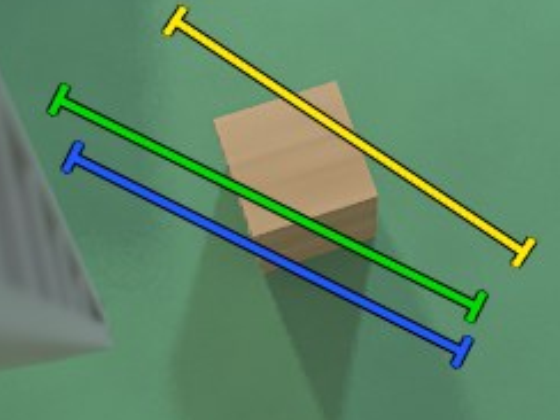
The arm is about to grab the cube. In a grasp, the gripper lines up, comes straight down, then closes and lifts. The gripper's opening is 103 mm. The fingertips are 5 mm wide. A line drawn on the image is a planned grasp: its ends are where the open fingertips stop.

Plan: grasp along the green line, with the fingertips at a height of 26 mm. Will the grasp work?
No.
